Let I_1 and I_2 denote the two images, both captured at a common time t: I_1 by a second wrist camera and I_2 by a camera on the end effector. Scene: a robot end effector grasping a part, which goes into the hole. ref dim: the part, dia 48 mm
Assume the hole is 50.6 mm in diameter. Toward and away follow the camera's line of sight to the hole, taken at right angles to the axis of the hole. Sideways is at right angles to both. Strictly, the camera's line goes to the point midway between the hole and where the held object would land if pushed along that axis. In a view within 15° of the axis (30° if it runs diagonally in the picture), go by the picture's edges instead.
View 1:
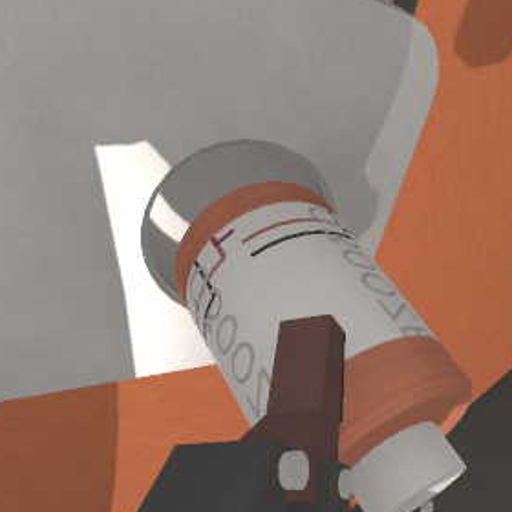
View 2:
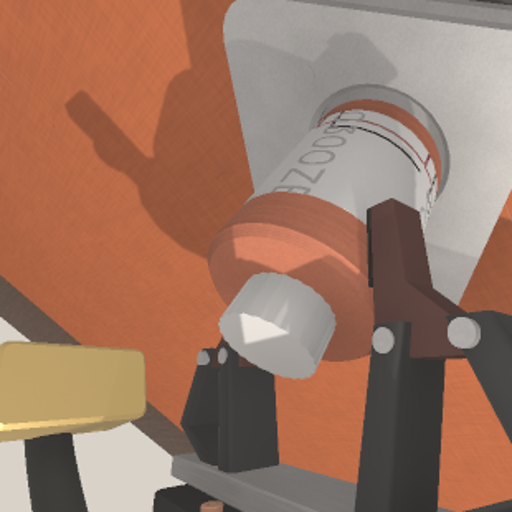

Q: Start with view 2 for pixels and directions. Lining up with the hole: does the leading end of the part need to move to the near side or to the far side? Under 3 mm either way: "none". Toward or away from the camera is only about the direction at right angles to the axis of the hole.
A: none
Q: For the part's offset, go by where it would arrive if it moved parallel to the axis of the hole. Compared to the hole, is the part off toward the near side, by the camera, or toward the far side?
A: Toward the near side, 2.0 mm.
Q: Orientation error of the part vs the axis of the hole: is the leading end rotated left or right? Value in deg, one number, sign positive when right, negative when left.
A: -1
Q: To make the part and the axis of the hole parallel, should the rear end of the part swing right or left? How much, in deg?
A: left, 1°
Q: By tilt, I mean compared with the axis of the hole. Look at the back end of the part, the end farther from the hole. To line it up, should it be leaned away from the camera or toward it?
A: Away
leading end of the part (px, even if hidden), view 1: [262, 260]
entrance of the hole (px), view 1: [250, 244]
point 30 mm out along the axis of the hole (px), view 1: [296, 316]
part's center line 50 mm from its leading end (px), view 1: [353, 396]
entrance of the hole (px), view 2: [374, 161]
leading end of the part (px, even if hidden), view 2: [373, 166]
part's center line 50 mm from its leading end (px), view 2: [318, 260]
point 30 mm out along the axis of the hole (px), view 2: [343, 210]
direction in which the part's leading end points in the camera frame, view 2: [0.37, -0.69, 0.62]
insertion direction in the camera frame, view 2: [0.39, -0.71, 0.59]
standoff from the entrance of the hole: 5.4 mm
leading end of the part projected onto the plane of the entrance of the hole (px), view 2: [378, 158]
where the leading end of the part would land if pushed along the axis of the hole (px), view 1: [255, 249]
